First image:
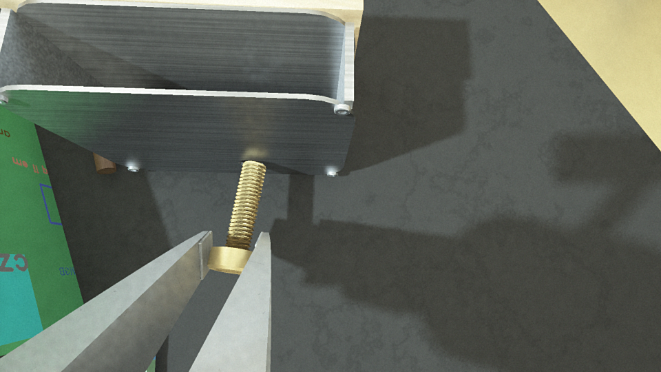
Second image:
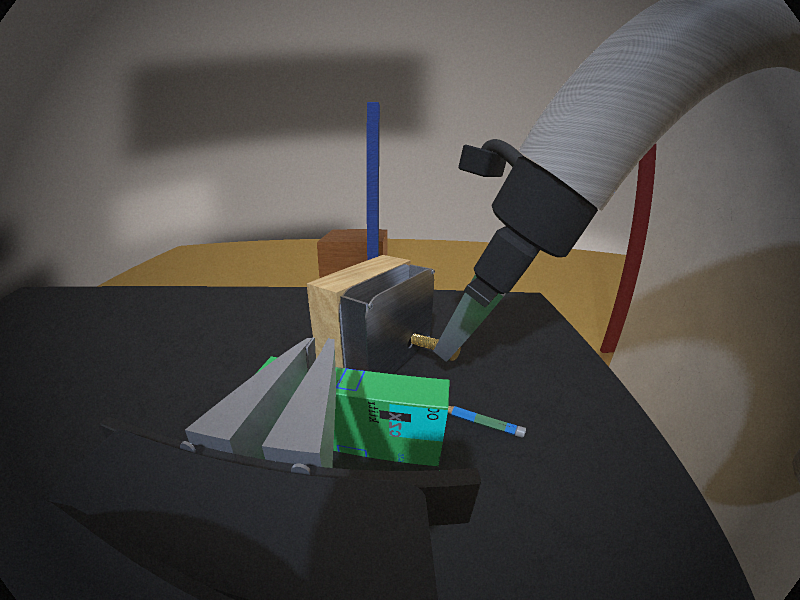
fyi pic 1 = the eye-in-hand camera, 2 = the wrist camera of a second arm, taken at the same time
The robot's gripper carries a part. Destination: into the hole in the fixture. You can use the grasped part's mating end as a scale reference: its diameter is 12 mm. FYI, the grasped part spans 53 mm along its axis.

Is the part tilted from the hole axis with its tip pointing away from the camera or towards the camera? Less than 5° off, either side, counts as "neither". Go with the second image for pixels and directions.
away

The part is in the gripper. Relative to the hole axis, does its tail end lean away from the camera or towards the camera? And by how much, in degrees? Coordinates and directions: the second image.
9.3° towards

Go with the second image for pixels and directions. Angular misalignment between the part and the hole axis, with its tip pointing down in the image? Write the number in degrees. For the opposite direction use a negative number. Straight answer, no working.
+2.6
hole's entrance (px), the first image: (251, 163)
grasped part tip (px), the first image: (254, 165)
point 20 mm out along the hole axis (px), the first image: (248, 201)
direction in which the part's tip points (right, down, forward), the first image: [0.12, -0.93, 0.34]
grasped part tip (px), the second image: (413, 338)
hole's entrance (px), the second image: (410, 343)
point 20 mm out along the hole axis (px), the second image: (426, 348)
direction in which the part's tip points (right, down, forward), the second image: [-0.77, -0.14, 0.63]
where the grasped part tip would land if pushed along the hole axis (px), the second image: (412, 338)
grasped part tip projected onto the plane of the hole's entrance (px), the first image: (255, 161)

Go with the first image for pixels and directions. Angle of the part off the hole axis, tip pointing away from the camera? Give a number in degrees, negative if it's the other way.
+6.3

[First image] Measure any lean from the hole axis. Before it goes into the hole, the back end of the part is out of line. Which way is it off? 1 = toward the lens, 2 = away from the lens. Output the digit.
1

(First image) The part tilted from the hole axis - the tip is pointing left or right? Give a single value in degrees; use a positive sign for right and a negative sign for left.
+7.4
